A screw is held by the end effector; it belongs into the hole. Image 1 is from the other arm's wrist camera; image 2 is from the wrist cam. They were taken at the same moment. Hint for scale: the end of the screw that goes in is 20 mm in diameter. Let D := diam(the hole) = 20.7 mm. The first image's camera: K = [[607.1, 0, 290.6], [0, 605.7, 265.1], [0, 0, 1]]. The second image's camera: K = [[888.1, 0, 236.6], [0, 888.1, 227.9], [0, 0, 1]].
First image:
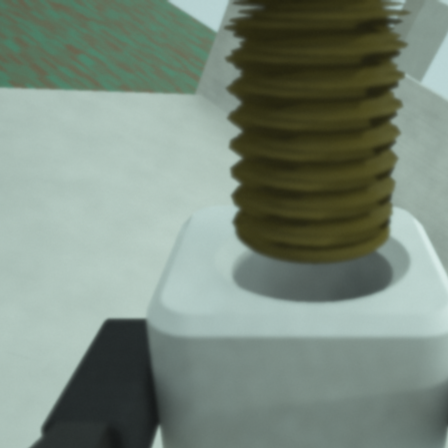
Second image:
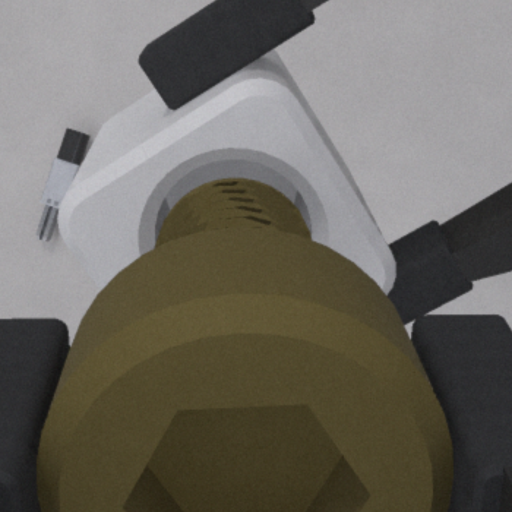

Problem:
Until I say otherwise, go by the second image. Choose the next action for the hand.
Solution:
It's lined up and straight, so guide it straight in.

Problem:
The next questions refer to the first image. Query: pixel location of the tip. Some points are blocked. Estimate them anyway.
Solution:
[312, 232]

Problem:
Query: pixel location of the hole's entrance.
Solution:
[312, 254]

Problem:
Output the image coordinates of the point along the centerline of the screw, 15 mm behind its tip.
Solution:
[314, 111]

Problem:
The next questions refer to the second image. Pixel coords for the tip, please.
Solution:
[234, 249]

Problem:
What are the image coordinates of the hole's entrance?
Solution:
[233, 240]

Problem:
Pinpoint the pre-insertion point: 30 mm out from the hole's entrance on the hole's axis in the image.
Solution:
[239, 348]

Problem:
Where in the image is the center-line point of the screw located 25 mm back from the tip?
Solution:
[238, 339]

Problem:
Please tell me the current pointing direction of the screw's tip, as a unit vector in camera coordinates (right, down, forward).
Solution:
[-0.02, -0.34, 0.94]

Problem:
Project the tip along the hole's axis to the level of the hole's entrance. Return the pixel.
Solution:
[233, 240]

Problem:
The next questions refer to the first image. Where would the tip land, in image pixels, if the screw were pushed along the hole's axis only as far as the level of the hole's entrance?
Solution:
[311, 254]
